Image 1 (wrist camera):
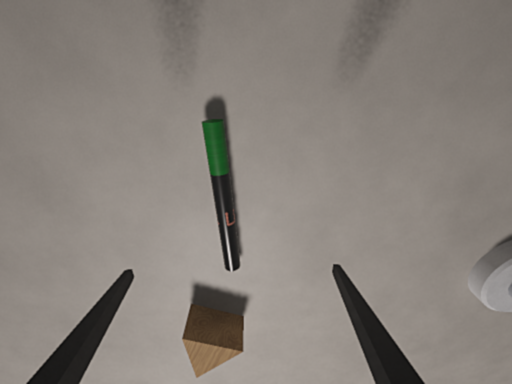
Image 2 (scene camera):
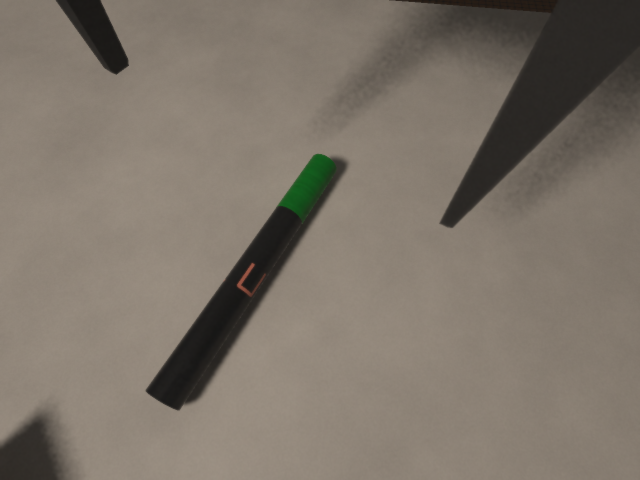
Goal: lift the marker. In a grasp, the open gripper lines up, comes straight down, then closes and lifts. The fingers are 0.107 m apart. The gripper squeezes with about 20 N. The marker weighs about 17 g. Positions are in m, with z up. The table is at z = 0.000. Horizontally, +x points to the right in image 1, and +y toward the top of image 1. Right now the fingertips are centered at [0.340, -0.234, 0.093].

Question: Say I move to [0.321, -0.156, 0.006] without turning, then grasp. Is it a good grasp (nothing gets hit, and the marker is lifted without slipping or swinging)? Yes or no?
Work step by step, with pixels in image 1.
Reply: Open fingertips: [134, 100] and [285, 98]
Their height above the table: 0.006 m
Way in: clear.
Between the pads: nothing. They close 0.011 m to the side of it.
Answer: No

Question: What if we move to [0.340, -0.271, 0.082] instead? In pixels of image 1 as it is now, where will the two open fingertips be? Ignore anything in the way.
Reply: [153, 303] and [319, 298]

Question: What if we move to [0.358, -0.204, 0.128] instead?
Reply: [125, 283] and [425, 275]

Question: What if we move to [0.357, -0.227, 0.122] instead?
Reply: [142, 312] and [397, 305]
